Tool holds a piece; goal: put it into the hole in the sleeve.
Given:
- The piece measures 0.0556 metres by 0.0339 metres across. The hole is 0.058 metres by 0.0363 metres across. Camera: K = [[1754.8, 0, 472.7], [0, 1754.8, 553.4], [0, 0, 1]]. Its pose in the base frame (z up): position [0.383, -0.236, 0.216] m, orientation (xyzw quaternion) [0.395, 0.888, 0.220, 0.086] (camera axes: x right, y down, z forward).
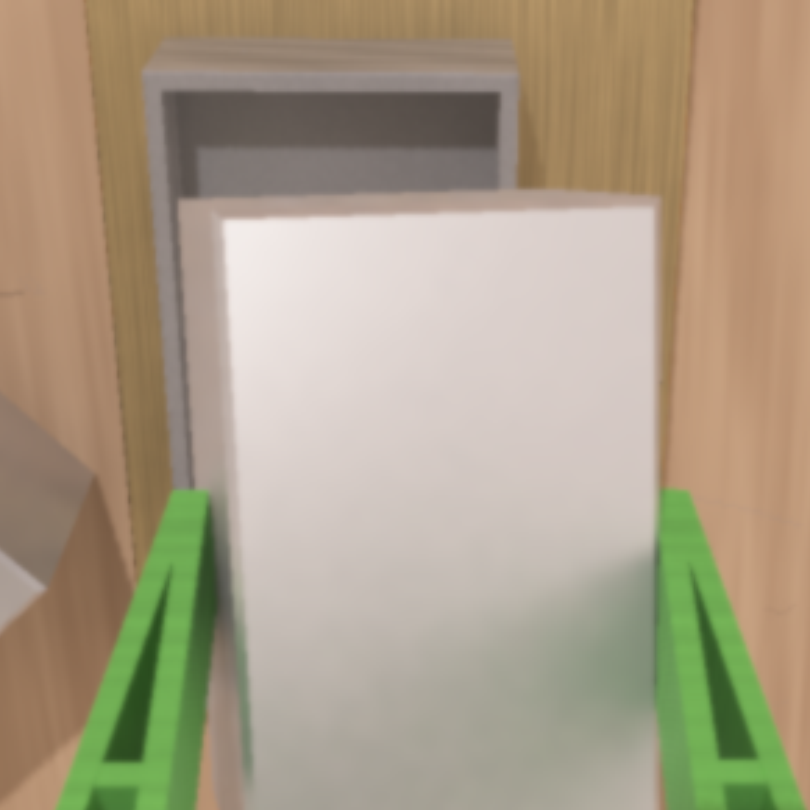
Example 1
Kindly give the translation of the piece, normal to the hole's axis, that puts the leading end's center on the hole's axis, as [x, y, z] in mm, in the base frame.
[3.4, -4.0, 0.0]
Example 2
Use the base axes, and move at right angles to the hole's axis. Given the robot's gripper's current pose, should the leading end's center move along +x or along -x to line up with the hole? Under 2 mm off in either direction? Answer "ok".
+x
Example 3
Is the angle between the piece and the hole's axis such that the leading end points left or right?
Left
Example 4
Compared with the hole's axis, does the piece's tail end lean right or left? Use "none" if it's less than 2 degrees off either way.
Right
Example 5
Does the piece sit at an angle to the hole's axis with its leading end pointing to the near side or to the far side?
Far side
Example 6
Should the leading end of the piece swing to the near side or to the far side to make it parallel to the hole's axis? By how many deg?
Near side, 16 degrees
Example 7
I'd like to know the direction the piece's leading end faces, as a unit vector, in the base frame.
[0.33, 0.00, -0.95]
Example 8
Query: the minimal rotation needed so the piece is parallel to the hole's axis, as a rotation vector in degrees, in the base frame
[0, 19, 0]
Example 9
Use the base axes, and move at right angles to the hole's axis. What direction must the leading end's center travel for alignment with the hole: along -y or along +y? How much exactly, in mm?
-y, 4 mm
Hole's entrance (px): [338, 346]
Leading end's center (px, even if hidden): [374, 491]
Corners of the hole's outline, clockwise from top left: [161, 90], [500, 92], [492, 570], [195, 570]
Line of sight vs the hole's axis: 21 degrees
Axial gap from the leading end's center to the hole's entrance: 38 mm
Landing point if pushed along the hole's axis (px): [384, 348]
